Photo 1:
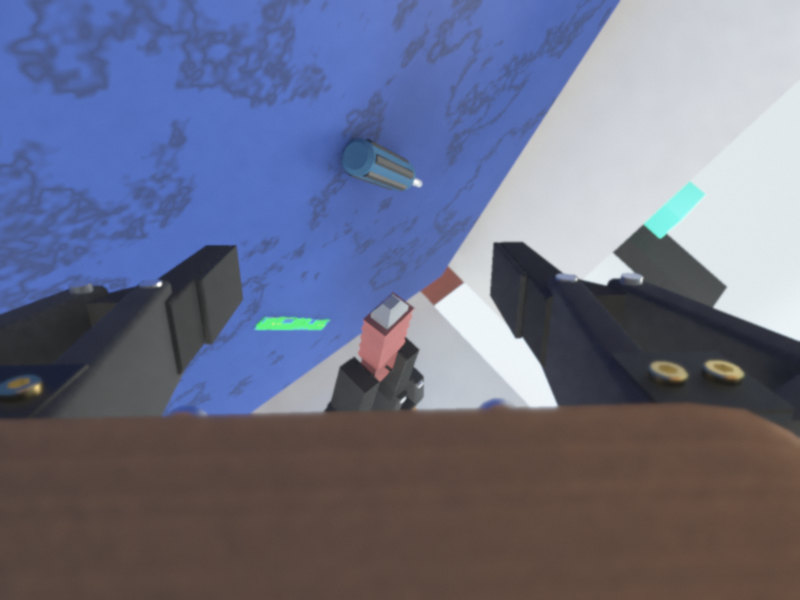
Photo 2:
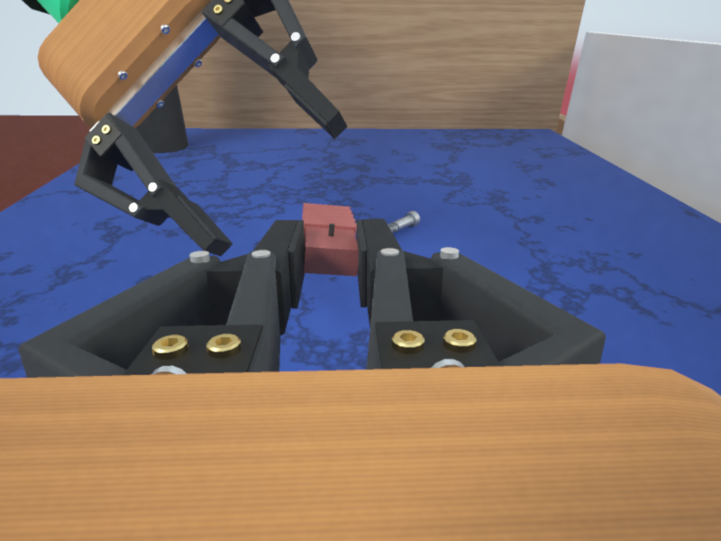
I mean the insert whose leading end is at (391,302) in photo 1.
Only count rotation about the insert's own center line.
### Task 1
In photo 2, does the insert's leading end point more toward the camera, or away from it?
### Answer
Away
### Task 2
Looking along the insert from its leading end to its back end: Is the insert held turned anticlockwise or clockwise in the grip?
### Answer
Anticlockwise
